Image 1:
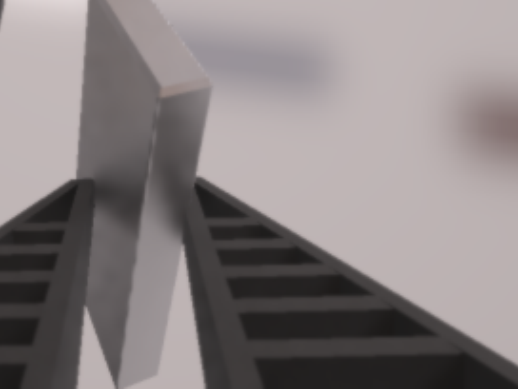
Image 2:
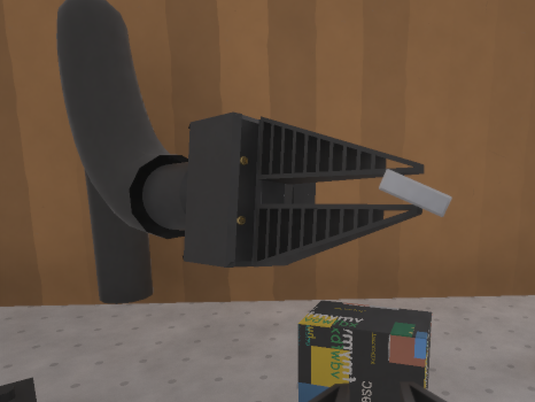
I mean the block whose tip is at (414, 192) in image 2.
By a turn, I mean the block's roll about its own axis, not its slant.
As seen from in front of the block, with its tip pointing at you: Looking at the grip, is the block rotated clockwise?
yes

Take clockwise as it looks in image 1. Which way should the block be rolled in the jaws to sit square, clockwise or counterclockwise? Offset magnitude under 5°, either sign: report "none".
clockwise

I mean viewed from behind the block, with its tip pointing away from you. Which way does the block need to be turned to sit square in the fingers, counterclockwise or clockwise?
clockwise

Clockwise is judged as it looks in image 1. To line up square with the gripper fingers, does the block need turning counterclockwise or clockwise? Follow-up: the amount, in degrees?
22° clockwise
